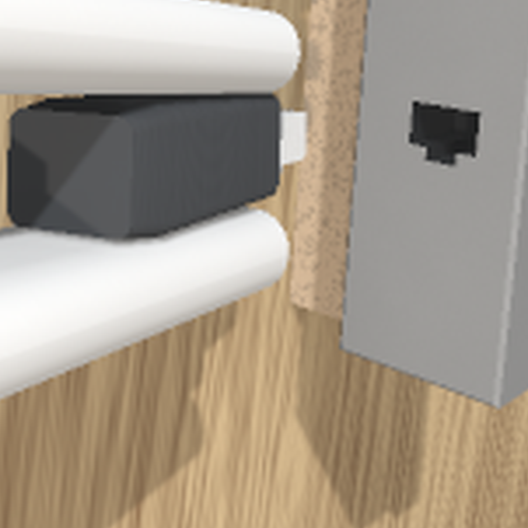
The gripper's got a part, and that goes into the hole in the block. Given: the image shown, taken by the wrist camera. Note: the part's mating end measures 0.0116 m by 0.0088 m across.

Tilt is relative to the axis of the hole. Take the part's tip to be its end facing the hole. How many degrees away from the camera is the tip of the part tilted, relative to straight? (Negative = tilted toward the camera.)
17°
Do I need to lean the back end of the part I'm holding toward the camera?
No.
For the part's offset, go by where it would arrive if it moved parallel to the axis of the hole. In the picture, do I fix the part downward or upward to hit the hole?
Fix it downward in the picture.
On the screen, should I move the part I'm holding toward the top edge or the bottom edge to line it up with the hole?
bottom
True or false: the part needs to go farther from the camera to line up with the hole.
False
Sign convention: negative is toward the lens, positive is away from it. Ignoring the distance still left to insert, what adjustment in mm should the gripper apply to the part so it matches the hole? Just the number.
-8.5
